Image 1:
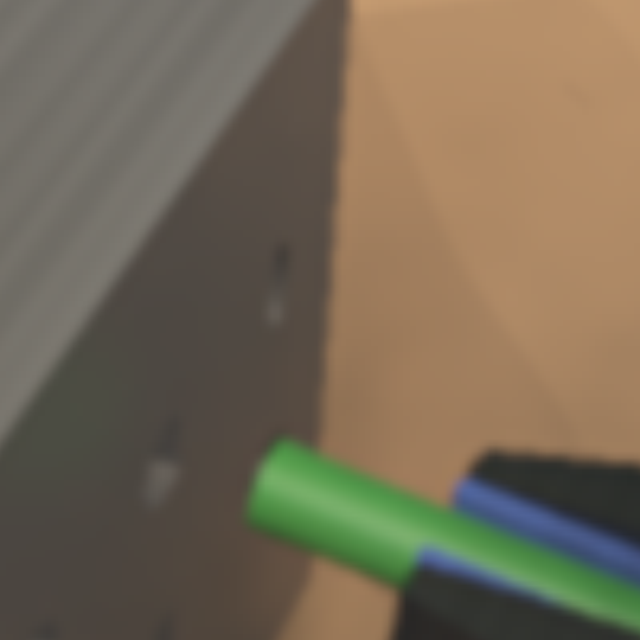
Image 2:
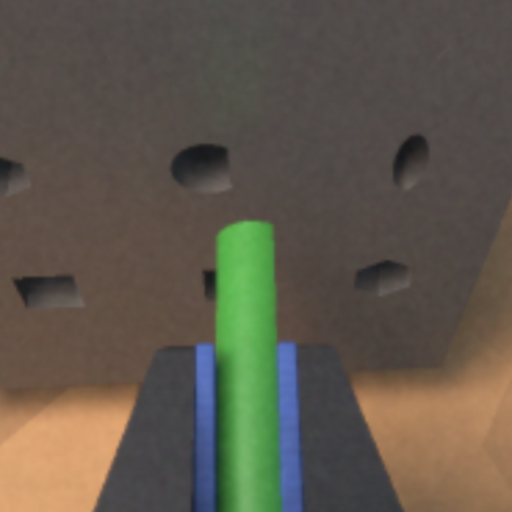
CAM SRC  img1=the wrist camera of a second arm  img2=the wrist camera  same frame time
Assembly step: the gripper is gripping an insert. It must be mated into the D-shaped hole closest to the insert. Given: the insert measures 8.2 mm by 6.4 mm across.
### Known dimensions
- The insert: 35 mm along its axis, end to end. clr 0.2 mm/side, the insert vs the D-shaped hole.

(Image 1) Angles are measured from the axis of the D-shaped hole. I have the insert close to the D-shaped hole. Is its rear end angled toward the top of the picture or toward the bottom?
Bottom
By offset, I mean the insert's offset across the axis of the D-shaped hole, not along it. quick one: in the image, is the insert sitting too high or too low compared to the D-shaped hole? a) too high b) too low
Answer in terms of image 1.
a
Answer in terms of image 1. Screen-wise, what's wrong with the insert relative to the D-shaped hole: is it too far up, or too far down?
It's too far up on the screen.
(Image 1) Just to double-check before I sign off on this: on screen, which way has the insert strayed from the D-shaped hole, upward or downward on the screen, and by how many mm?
Upward, 0.9 mm
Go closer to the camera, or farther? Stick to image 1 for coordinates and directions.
Closer.
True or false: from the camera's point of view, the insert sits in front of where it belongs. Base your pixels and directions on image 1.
False
